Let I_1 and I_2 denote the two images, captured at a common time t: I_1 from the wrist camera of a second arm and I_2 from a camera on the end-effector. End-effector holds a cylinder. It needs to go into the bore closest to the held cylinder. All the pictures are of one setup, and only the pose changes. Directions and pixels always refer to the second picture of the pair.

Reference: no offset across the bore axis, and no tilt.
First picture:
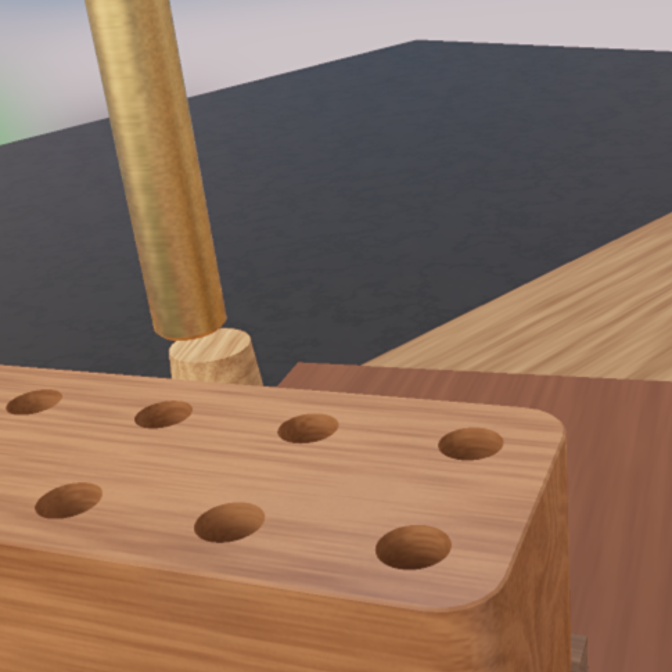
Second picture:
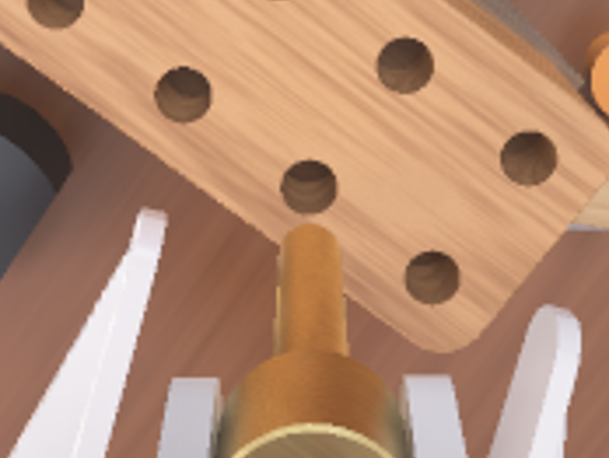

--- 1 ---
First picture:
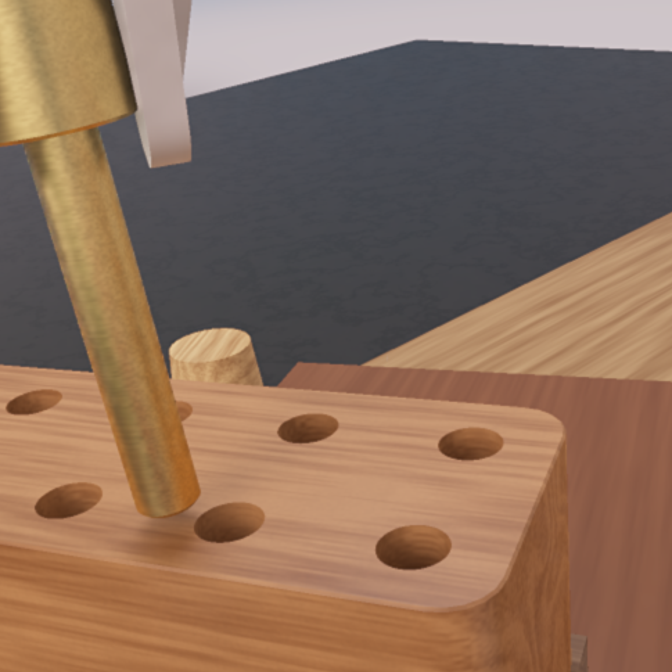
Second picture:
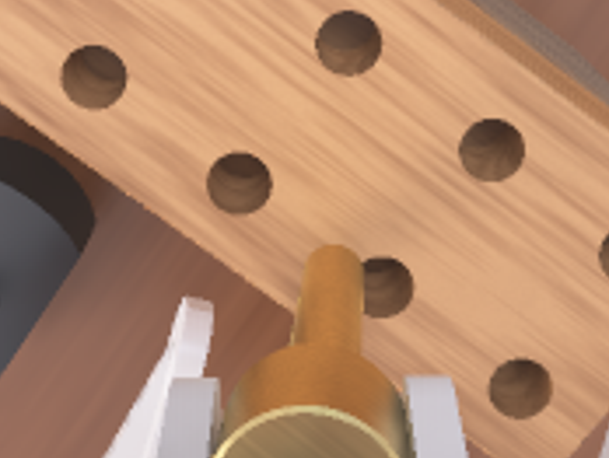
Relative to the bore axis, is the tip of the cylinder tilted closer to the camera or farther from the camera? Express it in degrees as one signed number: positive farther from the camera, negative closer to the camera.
+4
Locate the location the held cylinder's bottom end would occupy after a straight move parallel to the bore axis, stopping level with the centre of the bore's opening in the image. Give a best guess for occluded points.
(333, 264)

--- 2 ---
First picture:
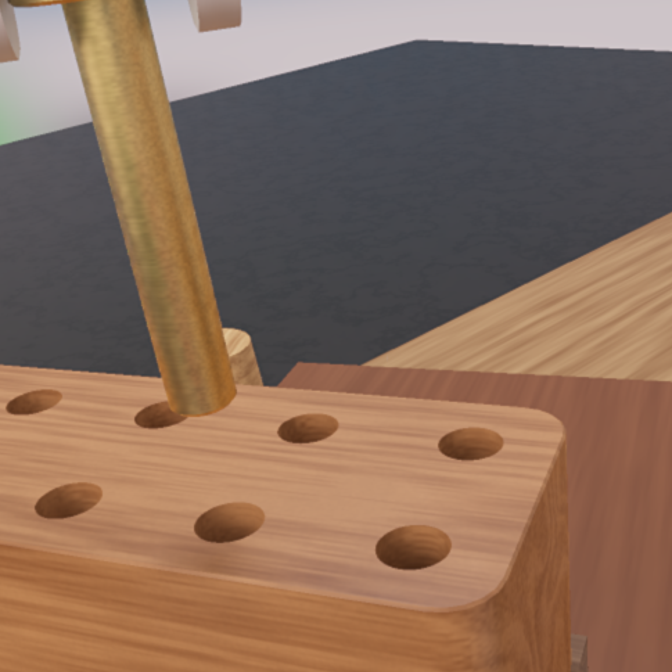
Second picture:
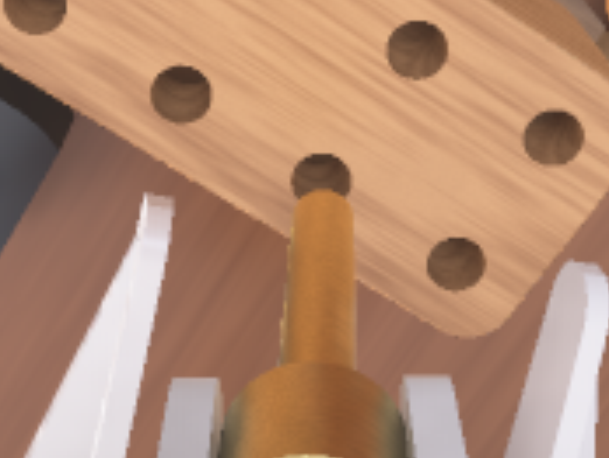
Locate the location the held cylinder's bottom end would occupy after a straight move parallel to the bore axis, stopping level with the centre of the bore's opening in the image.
(320, 166)

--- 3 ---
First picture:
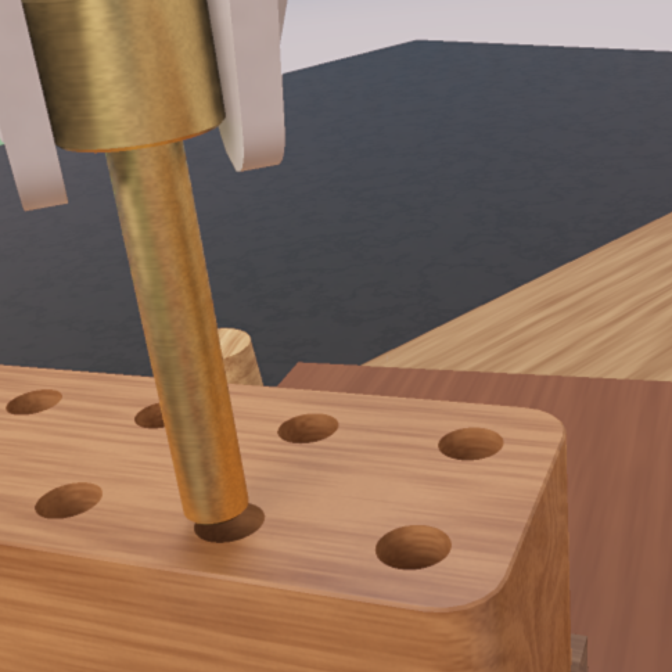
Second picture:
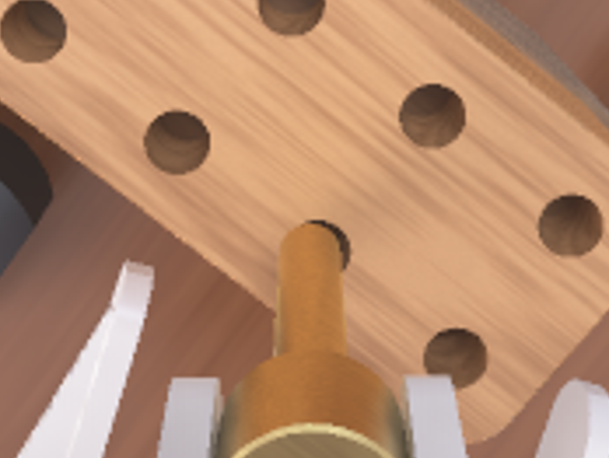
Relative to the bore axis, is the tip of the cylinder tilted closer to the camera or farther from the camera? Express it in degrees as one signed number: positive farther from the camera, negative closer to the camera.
0
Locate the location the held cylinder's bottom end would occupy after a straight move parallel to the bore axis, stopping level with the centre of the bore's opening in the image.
(309, 246)

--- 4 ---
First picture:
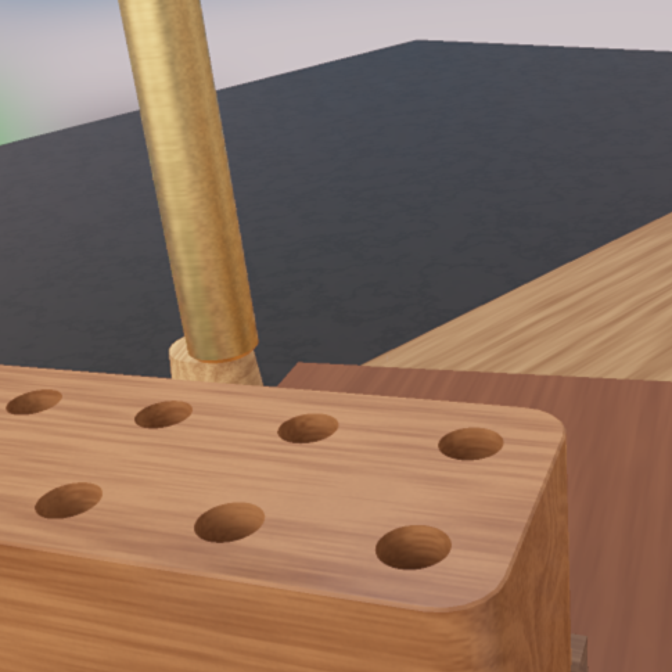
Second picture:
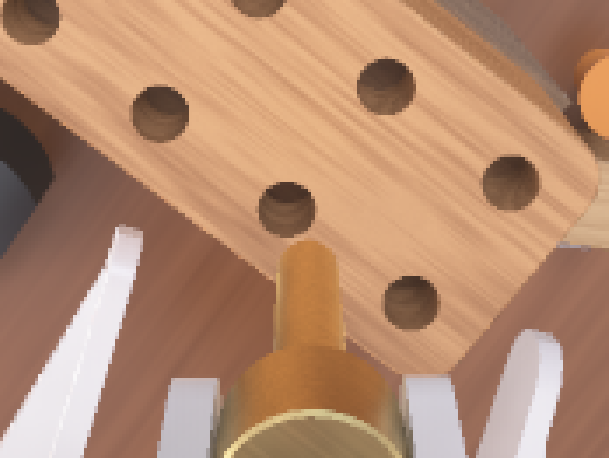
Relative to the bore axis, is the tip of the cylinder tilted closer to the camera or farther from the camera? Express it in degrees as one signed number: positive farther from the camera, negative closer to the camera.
+3
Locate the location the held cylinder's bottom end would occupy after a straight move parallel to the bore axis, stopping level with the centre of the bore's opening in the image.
(307, 210)
